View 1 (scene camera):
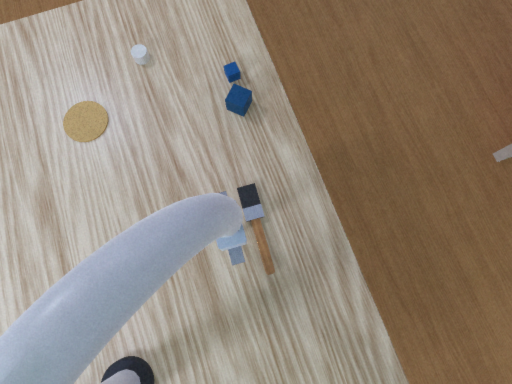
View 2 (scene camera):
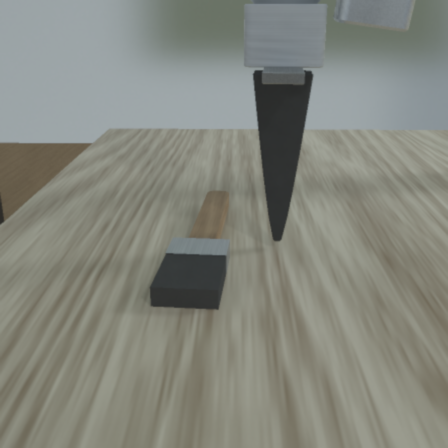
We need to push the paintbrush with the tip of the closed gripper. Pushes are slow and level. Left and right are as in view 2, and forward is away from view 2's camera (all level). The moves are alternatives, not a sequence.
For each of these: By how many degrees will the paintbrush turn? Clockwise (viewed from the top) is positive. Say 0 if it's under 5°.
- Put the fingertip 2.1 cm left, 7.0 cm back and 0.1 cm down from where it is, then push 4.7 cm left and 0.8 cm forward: 18
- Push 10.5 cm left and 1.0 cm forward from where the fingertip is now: -44
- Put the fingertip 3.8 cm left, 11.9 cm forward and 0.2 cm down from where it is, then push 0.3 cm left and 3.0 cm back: 0
